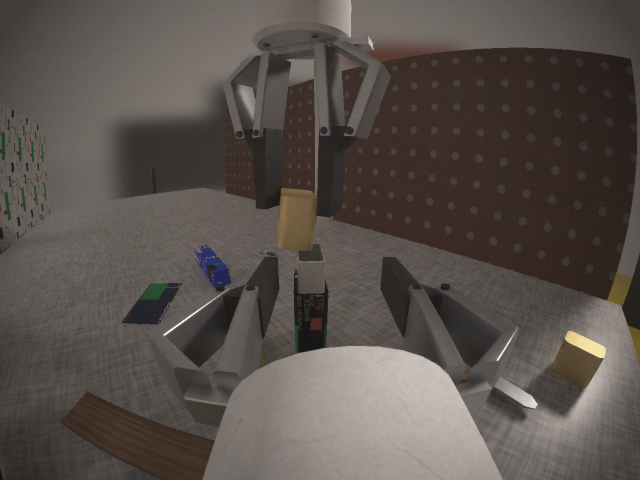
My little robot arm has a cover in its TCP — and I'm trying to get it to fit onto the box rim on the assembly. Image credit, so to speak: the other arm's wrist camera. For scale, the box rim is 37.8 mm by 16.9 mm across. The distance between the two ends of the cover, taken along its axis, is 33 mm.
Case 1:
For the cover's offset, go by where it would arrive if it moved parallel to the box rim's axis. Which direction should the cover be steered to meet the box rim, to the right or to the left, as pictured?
It should be steered to the right.

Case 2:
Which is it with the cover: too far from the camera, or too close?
Too far from the camera, 14.5 mm.

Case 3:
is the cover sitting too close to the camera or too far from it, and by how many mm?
too far from the camera, 14.5 mm

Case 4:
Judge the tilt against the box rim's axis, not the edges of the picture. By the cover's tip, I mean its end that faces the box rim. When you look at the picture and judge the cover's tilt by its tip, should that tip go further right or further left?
The tip should go further right.

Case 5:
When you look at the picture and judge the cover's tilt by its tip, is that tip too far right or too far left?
The tip is too far left.
